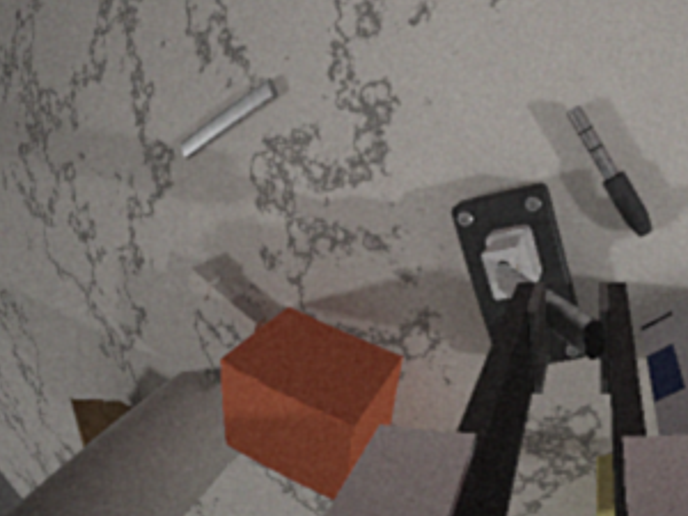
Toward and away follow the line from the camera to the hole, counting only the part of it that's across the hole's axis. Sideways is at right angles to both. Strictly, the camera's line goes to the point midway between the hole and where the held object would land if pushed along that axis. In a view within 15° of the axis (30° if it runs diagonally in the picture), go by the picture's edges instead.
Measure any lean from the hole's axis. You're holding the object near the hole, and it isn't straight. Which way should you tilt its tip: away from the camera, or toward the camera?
toward
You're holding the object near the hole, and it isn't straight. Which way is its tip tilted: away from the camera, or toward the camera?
away
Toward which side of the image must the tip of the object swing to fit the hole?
Right
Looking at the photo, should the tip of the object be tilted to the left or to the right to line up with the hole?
To the right.
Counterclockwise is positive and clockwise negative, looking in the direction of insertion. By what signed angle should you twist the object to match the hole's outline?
+12°
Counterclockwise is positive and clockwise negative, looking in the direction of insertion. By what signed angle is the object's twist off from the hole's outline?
-12°
